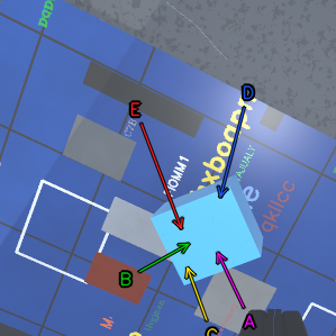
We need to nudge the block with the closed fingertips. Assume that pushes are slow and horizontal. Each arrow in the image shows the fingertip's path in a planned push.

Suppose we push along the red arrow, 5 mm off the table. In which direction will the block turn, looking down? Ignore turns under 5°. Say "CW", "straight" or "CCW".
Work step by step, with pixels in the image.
The push goes from [141, 123] to [181, 228].
In the image, it goes mostly down.
The center of mass is at [210, 228]. Projected to the push's height, it's at [213, 223].
The push's line passes left of the center of mass.
Pushing down, left of the center of mass, turns it counterclockwise.
Answer: CCW
